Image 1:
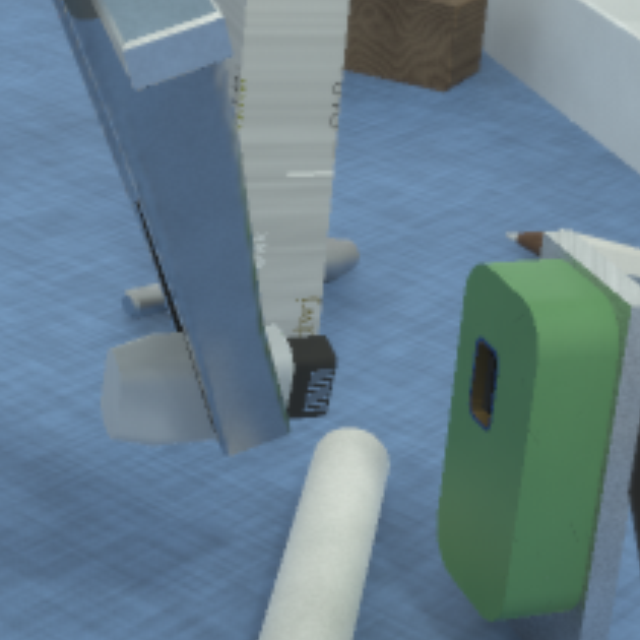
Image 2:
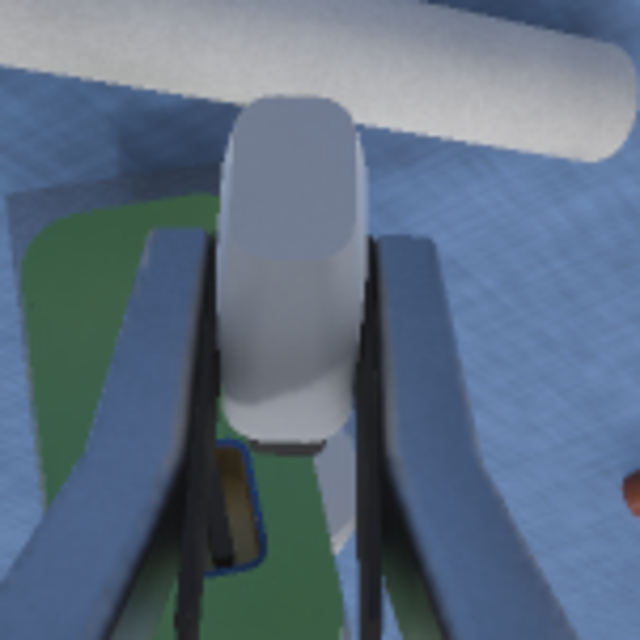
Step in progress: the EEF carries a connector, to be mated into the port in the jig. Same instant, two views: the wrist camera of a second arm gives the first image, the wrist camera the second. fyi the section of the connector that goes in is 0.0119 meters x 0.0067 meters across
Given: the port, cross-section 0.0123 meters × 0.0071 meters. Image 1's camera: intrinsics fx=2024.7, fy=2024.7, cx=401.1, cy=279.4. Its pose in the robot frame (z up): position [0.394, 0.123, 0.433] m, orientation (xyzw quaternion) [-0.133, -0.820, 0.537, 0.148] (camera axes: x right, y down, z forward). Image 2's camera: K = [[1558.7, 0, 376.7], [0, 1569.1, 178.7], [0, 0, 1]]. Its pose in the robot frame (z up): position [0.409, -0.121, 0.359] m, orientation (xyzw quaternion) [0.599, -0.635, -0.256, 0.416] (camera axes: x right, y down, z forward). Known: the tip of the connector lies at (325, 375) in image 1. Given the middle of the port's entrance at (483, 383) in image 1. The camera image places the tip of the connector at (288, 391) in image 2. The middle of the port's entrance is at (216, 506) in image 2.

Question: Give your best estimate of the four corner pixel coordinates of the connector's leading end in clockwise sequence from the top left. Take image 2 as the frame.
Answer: (252, 327), (328, 330), (326, 457), (245, 455)

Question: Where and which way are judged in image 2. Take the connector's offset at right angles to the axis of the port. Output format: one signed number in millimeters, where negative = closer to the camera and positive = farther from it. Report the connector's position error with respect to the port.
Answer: 0.9

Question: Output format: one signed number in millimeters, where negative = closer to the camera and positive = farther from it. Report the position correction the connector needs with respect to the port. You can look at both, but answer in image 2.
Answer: -0.9

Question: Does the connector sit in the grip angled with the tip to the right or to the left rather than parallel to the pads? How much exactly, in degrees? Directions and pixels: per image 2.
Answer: 0°

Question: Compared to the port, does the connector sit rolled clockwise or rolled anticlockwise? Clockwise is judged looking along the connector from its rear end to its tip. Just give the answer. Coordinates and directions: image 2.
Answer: clockwise

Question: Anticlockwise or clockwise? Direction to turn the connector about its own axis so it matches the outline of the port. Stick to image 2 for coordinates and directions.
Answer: anticlockwise

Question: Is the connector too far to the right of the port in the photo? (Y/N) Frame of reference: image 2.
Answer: Y

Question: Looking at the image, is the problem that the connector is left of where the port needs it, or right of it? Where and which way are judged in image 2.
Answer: It's right of it.

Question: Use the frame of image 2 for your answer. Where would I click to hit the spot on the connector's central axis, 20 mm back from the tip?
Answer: (291, 273)

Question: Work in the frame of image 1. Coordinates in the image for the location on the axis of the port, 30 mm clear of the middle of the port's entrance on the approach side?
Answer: (299, 400)

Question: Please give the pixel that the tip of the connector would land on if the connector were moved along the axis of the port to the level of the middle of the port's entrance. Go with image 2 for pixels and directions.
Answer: (284, 496)

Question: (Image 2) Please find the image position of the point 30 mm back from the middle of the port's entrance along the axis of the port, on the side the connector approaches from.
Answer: (207, 368)

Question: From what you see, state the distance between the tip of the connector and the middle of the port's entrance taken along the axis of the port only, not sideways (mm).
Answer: 23.4

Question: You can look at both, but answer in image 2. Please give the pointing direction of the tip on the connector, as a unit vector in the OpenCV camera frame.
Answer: [-0.06, 0.55, 0.83]

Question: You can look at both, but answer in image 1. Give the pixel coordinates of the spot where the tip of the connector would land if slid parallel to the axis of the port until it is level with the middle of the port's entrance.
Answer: (465, 363)
